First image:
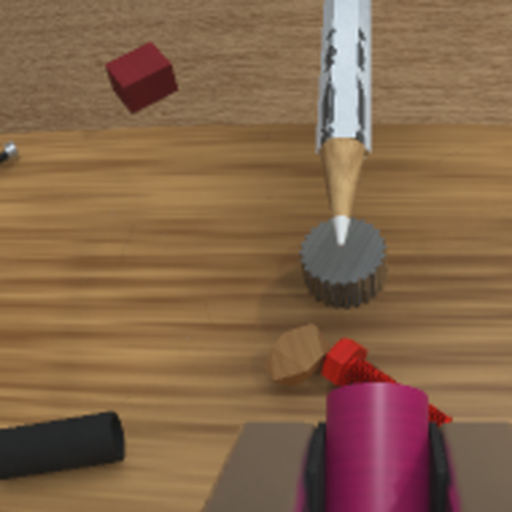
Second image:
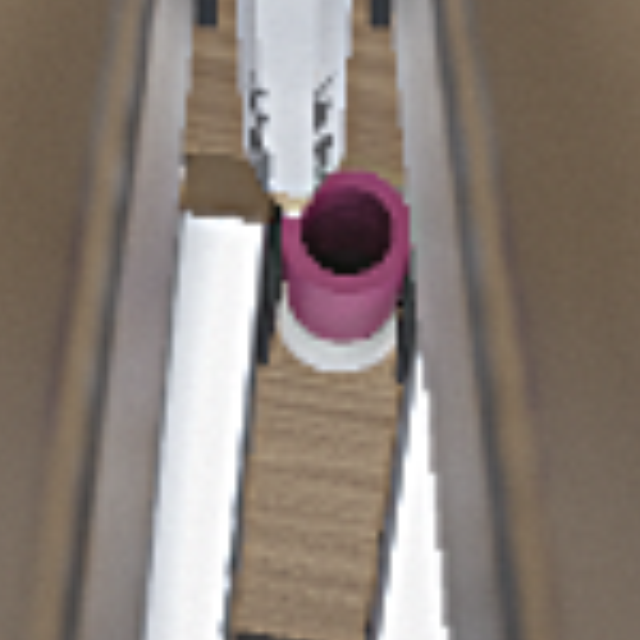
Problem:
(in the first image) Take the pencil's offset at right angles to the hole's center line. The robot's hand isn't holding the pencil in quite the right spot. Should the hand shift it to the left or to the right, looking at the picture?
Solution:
It should shift it to the right.
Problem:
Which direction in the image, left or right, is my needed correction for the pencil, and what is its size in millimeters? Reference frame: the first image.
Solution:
Right, 5 mm
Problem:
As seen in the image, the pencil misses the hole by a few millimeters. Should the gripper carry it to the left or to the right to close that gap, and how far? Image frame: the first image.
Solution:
To the right, 5 mm
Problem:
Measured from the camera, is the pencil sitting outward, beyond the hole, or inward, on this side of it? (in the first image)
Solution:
Inward
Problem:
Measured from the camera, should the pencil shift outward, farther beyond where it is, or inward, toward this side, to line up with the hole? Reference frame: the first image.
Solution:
Outward
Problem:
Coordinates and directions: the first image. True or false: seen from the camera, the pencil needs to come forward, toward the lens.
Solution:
False
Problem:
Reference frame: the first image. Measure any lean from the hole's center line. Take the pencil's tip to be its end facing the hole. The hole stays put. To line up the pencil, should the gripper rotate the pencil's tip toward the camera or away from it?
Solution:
Rotate the tip 6° away from the camera.
